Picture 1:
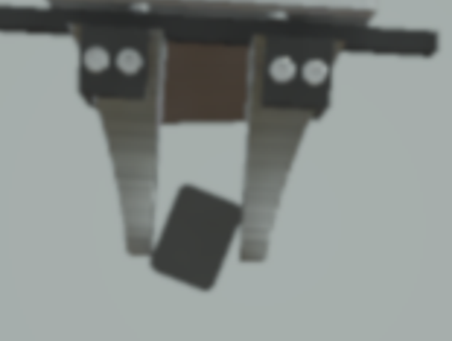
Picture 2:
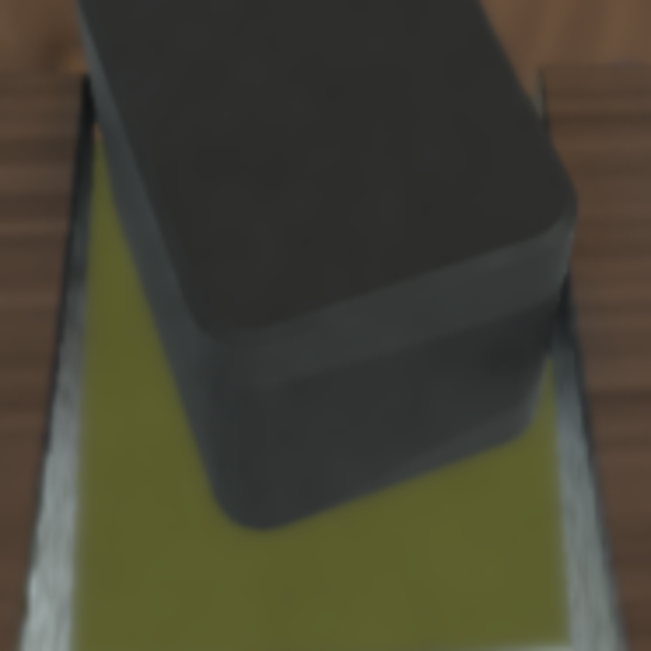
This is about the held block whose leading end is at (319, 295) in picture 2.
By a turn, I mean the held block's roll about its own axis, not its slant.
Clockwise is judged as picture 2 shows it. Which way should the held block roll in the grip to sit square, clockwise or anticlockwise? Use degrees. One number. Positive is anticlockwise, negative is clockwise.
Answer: -19
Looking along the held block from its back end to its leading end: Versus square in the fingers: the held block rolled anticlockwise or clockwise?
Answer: Anticlockwise
